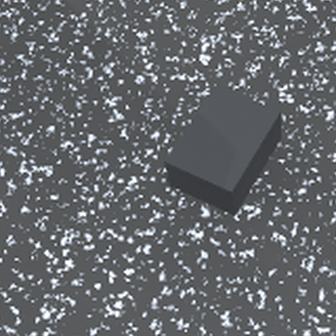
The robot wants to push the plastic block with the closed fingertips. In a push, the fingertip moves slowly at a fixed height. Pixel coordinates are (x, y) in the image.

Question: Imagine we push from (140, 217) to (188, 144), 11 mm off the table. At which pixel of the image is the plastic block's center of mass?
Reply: (225, 149)

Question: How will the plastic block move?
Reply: It slides, and turns clockwise by about 20° (seen from above).
